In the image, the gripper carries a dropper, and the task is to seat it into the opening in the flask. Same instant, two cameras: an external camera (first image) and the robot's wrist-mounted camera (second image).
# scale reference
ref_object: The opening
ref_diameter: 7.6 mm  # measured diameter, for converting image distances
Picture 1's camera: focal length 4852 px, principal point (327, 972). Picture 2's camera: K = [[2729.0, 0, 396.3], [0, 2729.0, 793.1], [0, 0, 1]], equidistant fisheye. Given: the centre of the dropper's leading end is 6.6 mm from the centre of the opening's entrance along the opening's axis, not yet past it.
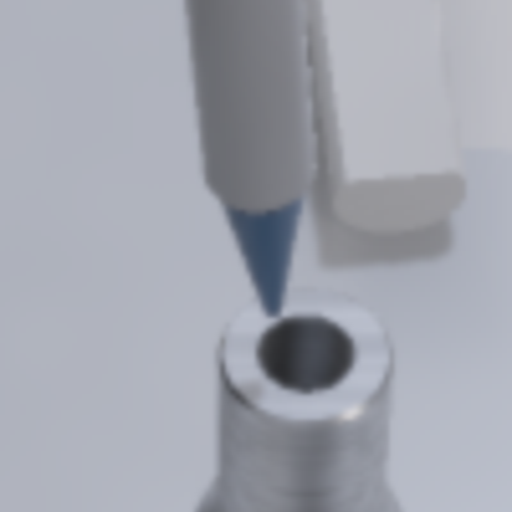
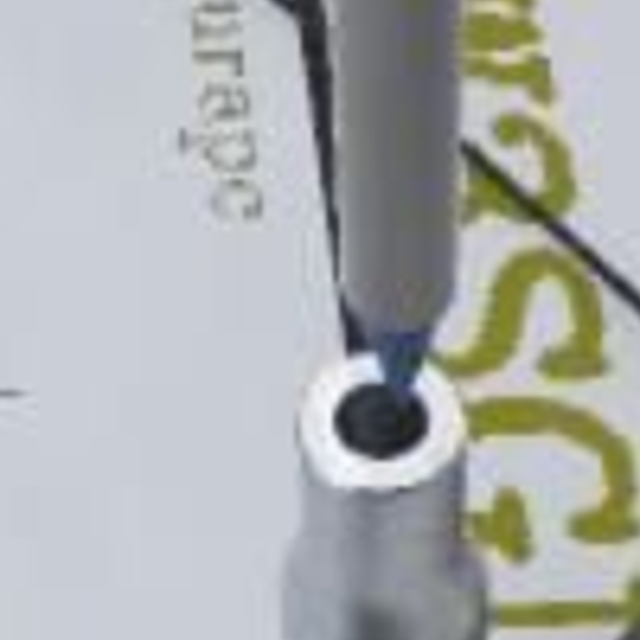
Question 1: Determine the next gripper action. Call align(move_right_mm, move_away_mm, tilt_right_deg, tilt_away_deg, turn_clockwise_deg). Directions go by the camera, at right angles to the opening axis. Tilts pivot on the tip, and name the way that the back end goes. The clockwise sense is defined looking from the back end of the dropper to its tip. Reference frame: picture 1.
align(2.6, 1.2, 4, -1, 0)
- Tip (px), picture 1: (273, 311)
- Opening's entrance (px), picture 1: (306, 353)
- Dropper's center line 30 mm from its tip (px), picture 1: (247, 39)
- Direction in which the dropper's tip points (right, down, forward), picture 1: [0.05, 0.52, 0.85]
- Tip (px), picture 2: (400, 398)
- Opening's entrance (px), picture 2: (381, 419)
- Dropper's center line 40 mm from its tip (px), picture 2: (397, 80)
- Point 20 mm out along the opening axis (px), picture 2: (378, 264)
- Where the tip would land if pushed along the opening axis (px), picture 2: (401, 446)
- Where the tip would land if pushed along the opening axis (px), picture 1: (271, 365)
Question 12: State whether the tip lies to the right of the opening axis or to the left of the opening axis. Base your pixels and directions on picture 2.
Right
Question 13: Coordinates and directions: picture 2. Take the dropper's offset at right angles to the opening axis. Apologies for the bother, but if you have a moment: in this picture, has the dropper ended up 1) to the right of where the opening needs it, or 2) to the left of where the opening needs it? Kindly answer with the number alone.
1
